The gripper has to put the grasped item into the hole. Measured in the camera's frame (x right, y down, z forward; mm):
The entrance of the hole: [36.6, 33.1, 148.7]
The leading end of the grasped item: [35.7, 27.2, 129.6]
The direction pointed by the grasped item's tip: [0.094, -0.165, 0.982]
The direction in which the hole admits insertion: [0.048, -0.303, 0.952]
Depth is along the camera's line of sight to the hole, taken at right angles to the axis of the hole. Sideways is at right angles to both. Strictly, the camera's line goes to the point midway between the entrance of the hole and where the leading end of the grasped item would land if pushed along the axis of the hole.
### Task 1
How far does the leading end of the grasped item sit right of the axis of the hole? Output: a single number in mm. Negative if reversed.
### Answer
4.4
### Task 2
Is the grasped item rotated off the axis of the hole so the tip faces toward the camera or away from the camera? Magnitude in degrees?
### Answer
away, 8°
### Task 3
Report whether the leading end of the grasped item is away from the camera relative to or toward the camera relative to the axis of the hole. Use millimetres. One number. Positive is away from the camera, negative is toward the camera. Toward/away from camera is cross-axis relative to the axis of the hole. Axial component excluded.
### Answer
-10.5
